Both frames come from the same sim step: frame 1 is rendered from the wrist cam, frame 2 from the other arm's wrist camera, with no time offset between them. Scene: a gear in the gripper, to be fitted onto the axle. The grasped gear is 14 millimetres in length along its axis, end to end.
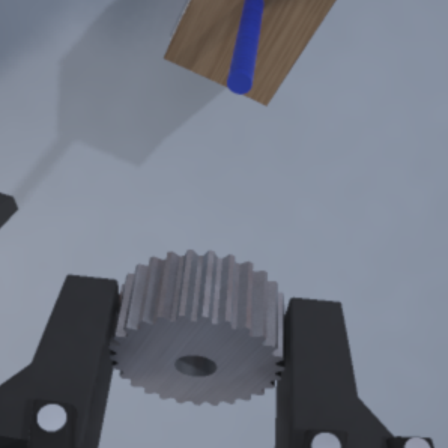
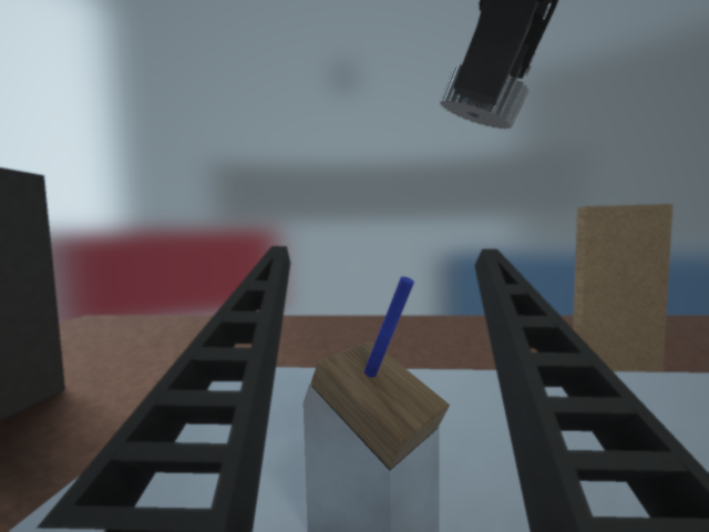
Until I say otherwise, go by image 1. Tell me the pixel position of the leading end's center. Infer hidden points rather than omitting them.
(202, 304)
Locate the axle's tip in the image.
(239, 83)
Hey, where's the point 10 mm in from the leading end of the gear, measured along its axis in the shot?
(197, 347)
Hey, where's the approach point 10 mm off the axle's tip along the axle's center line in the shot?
(236, 101)
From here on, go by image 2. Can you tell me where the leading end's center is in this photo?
(474, 115)
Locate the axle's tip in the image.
(407, 279)
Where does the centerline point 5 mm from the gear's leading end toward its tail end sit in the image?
(480, 103)
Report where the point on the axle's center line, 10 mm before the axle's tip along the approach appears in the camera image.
(414, 262)
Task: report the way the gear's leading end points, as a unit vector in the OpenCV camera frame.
[-0.34, 0.89, 0.30]
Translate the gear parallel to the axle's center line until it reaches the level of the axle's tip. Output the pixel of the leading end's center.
(408, 279)
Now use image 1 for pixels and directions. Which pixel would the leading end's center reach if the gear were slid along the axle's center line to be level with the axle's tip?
(242, 85)
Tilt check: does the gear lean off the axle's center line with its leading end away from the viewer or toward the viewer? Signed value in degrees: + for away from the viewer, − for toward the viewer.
-1
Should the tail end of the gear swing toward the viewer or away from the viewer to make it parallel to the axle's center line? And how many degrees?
Toward, 1°
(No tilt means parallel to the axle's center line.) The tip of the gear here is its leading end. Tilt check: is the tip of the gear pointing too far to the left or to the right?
left
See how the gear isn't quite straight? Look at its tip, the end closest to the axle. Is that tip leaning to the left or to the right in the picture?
Left
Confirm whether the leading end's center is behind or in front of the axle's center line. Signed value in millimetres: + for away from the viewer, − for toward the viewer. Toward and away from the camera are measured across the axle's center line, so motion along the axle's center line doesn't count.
0.6
